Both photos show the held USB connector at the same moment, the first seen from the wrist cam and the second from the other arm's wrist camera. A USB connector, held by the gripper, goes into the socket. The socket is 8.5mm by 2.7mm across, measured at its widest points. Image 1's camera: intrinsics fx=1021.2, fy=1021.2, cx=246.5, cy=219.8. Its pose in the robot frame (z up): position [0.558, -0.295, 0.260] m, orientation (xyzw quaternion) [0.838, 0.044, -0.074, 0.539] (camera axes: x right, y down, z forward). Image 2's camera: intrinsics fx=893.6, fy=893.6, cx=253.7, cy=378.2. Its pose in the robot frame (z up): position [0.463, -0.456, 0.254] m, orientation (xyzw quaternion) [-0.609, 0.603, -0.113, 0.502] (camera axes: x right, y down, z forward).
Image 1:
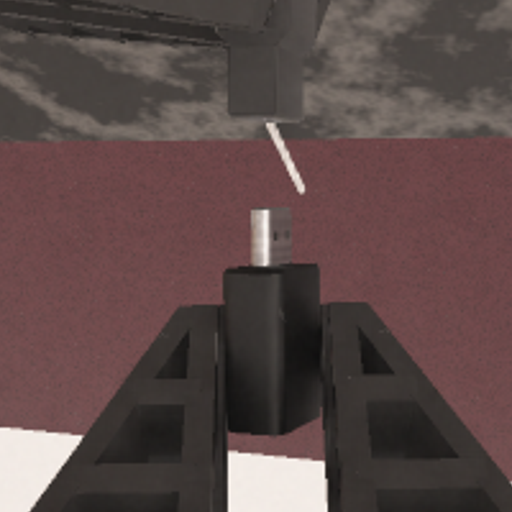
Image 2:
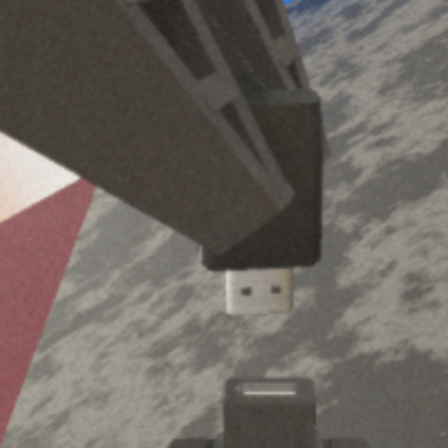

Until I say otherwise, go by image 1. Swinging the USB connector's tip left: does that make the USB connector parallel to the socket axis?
No
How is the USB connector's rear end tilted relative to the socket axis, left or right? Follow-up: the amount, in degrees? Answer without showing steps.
2.2° right
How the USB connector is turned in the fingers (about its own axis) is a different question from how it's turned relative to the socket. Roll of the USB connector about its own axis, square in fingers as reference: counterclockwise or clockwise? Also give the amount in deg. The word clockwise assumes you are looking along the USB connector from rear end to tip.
23.5° counterclockwise
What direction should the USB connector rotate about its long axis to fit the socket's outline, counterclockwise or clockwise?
Clockwise
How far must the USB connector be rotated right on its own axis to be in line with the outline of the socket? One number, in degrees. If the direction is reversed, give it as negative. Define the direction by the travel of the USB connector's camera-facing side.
6.4
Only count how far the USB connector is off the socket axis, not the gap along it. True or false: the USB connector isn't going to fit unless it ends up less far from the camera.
False
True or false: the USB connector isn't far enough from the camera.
True
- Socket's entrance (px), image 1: (266, 119)
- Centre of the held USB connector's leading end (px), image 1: (271, 207)
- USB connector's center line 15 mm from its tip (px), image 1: (274, 332)
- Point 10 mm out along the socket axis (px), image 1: (264, 202)
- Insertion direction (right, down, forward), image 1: [0.02, -1.00, -0.03]
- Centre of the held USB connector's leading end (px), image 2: (260, 311)
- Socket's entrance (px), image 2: (269, 388)
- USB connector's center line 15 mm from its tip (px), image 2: (258, 193)
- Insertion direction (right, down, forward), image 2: [0.01, 0.85, 0.53]
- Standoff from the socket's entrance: 10.7 mm
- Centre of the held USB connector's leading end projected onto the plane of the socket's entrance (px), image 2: (261, 383)
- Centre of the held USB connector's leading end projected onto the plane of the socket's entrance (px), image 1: (273, 118)
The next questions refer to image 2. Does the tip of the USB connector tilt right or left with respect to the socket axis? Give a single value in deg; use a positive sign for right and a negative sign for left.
0.6
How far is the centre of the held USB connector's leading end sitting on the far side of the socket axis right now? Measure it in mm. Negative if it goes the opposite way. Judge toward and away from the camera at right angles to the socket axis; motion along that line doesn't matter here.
1.2
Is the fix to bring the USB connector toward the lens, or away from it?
Toward the lens, 1.2 mm.
